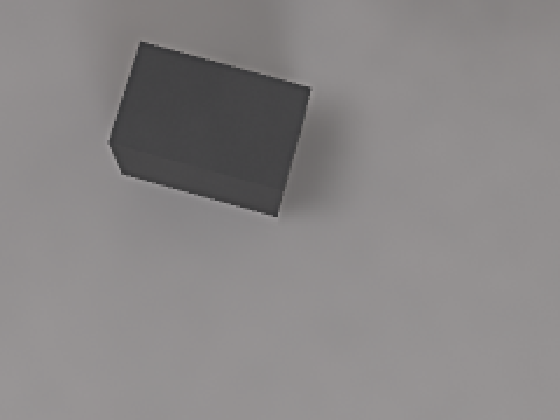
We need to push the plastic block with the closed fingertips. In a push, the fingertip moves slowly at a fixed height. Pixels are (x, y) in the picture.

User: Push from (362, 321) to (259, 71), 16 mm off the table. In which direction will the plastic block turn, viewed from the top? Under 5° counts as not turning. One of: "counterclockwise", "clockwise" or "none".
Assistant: counterclockwise
